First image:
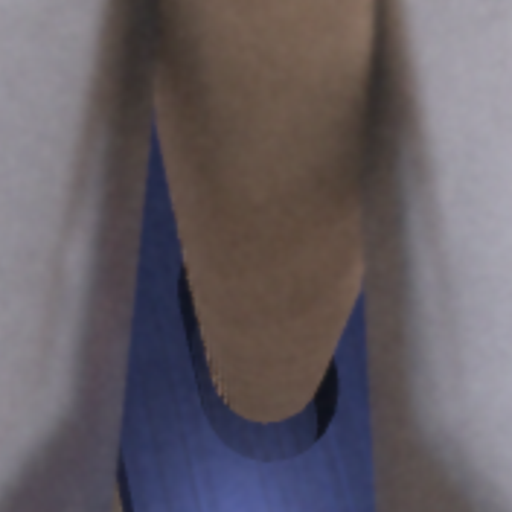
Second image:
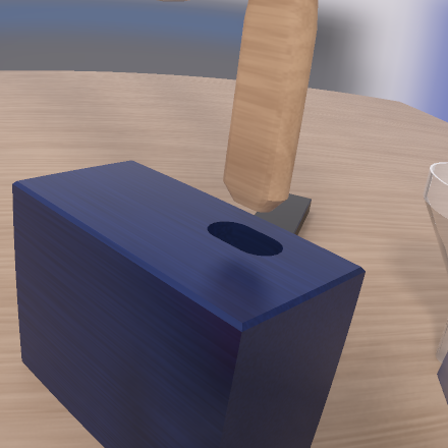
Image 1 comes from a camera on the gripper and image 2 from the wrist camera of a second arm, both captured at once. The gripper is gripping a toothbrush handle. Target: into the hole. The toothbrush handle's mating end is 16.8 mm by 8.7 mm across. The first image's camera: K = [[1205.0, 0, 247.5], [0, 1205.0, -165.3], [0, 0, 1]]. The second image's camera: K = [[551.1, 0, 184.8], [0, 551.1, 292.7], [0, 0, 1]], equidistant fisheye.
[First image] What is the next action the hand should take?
It's lined up and straight, so guide it straight in.
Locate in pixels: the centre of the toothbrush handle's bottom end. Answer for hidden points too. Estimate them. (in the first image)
(252, 314)
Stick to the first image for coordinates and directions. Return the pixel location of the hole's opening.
(256, 334)
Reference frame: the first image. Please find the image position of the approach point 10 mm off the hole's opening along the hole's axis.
(257, 315)
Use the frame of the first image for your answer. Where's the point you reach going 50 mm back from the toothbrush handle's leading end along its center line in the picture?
(257, 125)
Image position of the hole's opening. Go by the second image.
(244, 237)
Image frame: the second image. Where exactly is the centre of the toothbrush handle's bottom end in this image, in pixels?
(252, 204)
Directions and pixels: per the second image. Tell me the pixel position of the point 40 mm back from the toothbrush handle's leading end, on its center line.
(279, 28)
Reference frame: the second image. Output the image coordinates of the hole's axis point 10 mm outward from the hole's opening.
(251, 197)
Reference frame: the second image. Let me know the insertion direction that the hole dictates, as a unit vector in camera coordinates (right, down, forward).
[-0.10, 0.86, 0.50]
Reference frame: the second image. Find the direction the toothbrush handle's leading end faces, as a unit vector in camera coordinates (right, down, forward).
[-0.10, 0.86, 0.50]
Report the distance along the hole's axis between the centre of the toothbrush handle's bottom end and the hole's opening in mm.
8 mm
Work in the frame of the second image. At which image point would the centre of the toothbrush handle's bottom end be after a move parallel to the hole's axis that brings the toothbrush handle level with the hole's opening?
(246, 238)
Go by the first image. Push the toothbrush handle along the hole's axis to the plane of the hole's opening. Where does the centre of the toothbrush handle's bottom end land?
(251, 331)
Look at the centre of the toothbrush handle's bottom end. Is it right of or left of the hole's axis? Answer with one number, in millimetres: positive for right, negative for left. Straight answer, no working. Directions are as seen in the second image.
1
